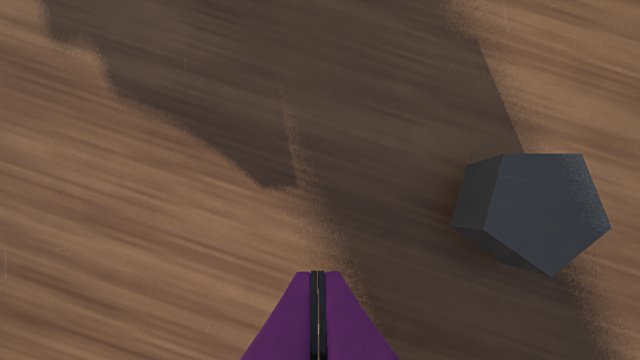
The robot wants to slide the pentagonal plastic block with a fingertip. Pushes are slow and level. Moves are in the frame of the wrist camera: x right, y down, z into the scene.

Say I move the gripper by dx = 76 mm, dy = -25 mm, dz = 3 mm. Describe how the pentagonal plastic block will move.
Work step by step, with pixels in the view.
The push goes from (317, 281) to (535, 208).
In the view, it goes mostly right.
The center of mass is at (521, 208). Projected to the push's height, it's at (535, 207).
The push's line passes through the center of mass.
Pushing right, through the center of mass, slides it with almost no turn.
Answer: It slides along with almost no turn.

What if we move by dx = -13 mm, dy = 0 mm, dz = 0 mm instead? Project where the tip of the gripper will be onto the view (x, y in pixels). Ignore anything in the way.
(280, 281)

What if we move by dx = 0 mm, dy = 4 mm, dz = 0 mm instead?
(317, 292)

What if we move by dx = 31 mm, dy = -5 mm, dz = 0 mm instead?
(408, 266)
